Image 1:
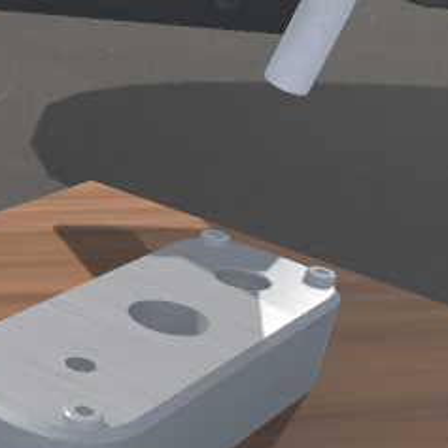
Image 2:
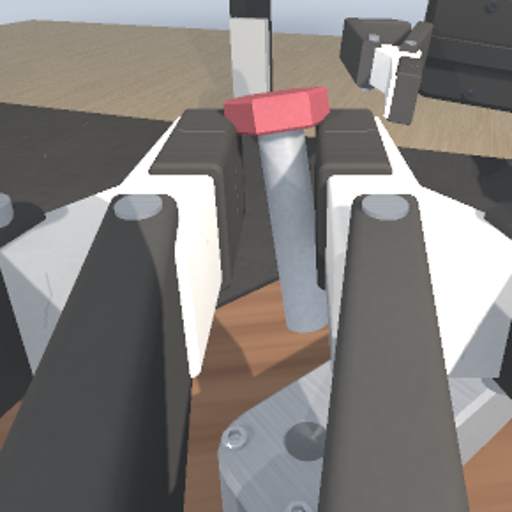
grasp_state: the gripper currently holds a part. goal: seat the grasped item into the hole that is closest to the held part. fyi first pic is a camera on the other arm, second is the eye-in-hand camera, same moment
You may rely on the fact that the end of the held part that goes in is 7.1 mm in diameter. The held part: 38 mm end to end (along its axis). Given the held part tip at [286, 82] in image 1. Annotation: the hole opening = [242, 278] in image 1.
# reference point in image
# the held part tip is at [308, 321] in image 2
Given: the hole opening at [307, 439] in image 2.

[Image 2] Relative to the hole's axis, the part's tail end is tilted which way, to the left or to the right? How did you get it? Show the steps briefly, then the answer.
Leading end at [308, 321]
30 mm back along its center line: [282, 144]
If it were straight, that would be at [308, 153]
The difference has a component of 27.2 px to the left
At about 6.71 px/mm, that's 27.2 / 6.71 = 4.1 mm
Its tail end leans asin(4.1 / 30) = 8° that way, so its leading end points to the right
=> Left
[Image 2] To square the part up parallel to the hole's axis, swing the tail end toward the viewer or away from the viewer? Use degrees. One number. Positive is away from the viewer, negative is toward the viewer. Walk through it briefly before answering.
If it were straight, the part would be seen about 51° from end-on
It's seen about 62° from end-on
Its tail end leans 62 - 51 = 11° away from the viewer, so its leading end points toward the viewer
=> -11
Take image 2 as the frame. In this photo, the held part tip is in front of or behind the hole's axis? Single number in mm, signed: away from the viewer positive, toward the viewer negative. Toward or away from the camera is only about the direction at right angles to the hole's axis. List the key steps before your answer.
Image 2: leading end at [308, 321], hole at [307, 439]
Image 1: leading end at [286, 82], hole at [242, 278]
Let g be the gap along the axis, d the offset away from image 2's camera, and s the offset to the right in image 2
s ≈ 0.0 mm
In image 2 it looks 17.5 mm out along the axis: 0.64 g + 0.77 d = 17.5
In image 1 it looks 29.8 mm out along the axis: 0.94 g - 0.3 d - 0.17 s = 29.8
Solving: g = 30.8 mm, d = -2.9 mm
=> -2.9
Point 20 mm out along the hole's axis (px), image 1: [274, 158]
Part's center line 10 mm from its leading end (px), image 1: [318, 20]
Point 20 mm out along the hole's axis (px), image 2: [307, 359]
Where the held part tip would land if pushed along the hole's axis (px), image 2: [307, 451]
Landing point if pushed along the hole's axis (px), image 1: [235, 271]
